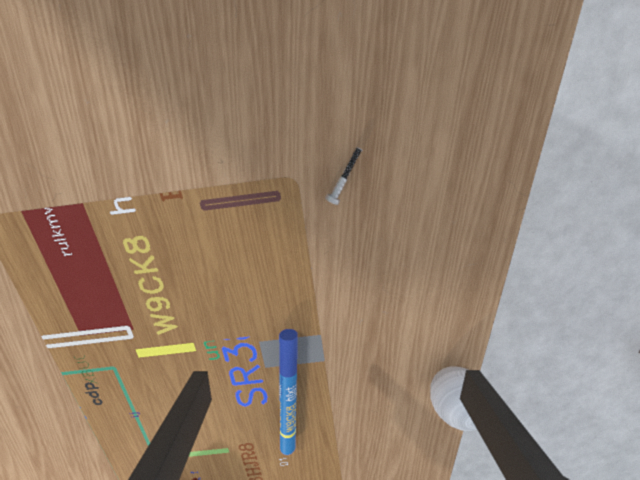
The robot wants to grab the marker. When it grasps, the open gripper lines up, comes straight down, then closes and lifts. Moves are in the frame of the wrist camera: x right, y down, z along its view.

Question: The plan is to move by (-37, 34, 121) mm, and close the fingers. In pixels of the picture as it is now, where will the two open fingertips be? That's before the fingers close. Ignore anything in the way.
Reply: (222, 351) and (349, 351)

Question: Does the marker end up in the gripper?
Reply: No

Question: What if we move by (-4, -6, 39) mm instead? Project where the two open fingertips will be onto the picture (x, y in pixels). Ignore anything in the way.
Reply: (229, 339) and (420, 339)

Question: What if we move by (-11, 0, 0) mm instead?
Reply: (183, 386) and (436, 384)
